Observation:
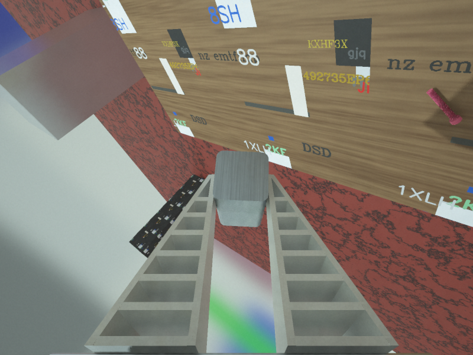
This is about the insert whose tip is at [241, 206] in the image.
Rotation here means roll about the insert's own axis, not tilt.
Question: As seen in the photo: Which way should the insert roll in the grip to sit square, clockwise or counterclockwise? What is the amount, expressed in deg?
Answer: counterclockwise, 3.0°
